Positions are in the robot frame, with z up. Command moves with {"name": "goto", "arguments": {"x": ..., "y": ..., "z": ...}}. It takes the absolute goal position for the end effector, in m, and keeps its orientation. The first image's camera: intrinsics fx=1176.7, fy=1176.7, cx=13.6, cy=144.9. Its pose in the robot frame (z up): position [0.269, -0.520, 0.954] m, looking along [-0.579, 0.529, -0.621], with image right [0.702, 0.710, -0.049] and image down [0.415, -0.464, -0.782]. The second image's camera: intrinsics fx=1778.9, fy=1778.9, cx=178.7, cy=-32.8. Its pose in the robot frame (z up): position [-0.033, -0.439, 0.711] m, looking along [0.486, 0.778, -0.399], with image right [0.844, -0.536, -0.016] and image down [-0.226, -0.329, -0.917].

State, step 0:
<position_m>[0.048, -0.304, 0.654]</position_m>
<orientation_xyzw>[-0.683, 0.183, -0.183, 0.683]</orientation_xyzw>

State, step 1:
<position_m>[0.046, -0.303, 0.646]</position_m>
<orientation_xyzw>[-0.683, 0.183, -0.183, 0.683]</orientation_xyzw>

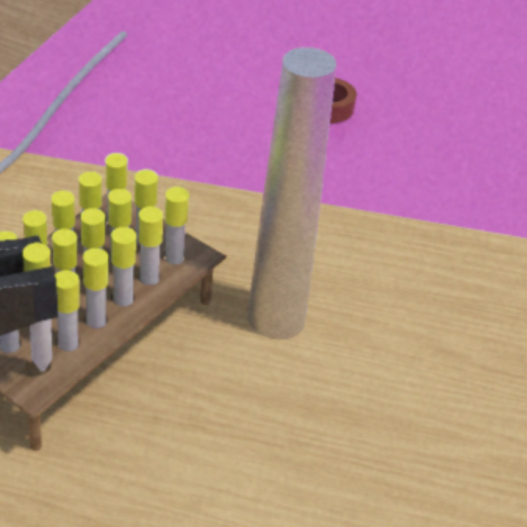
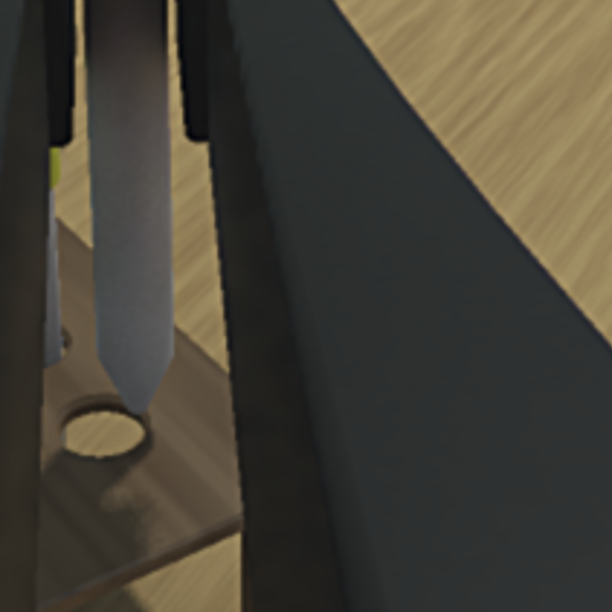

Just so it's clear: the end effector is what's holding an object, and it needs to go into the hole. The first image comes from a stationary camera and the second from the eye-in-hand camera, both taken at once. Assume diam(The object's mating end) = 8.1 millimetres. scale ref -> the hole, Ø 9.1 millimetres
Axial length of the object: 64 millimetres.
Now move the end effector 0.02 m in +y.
{"name": "goto", "arguments": {"x": 0.046, "y": -0.283, "z": 0.646}}

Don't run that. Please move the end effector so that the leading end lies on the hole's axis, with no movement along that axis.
{"name": "goto", "arguments": {"x": 0.042, "y": -0.302, "z": 0.646}}

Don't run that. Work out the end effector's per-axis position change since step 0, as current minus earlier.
[-0.002, 0.001, -0.008]
